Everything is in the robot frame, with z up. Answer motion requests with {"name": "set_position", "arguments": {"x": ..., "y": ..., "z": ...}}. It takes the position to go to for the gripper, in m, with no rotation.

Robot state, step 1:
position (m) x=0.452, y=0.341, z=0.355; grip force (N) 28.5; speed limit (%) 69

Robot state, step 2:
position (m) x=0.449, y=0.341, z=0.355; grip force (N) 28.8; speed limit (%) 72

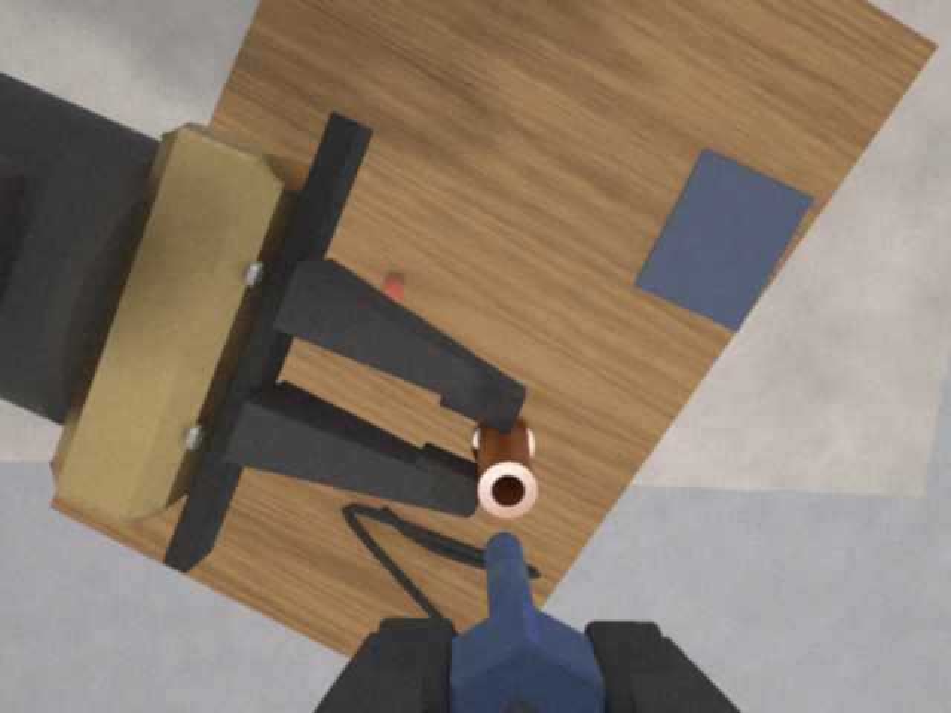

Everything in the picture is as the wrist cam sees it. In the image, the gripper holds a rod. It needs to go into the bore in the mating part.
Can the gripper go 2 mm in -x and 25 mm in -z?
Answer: {"name": "set_position", "arguments": {"x": 0.447, "y": 0.341, "z": 0.330}}
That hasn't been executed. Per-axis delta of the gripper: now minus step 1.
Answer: x=-0.003, y=0.000, z=0.000
